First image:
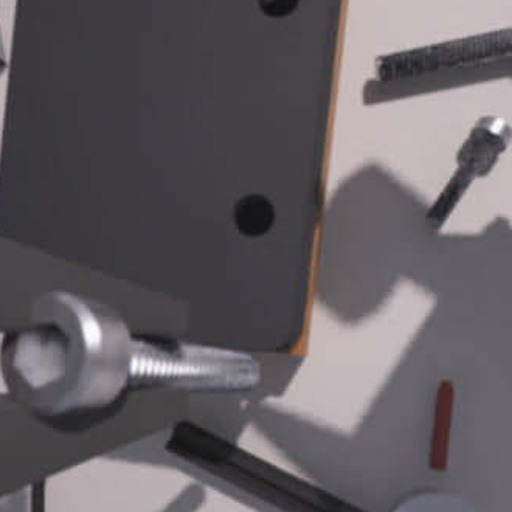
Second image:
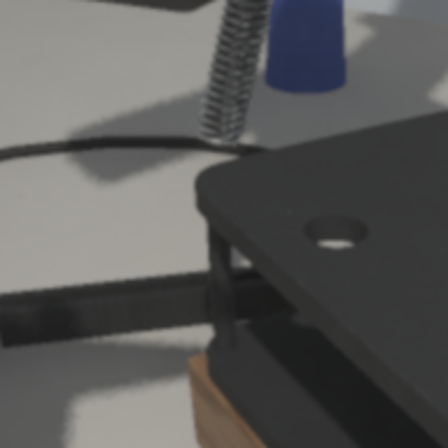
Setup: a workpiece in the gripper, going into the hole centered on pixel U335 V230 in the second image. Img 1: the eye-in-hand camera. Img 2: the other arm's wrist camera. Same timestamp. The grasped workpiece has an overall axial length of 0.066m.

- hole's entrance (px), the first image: [253, 215]
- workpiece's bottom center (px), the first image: [242, 373]
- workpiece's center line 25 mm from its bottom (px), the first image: [198, 368]
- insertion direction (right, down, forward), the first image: [0.11, 0.00, 0.99]
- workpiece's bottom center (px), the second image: [218, 136]
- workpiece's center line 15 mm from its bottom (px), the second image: [233, 68]
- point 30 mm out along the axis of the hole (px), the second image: [341, 65]
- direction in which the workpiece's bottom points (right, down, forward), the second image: [-0.27, 0.84, 0.46]
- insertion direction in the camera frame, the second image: [-0.06, 0.85, 0.53]
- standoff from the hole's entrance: 2.6 mm
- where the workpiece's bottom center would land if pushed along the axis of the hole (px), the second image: [219, 148]
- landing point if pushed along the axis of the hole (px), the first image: [244, 372]
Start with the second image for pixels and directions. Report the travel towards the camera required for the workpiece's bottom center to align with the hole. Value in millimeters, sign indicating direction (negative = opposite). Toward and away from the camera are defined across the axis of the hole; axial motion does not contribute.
35.3
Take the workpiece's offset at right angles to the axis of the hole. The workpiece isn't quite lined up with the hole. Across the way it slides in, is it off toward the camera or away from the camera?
away
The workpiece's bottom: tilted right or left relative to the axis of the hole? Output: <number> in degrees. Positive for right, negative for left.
-13
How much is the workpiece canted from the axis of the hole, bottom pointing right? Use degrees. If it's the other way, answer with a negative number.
-13
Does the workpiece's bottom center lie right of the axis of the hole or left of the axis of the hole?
left
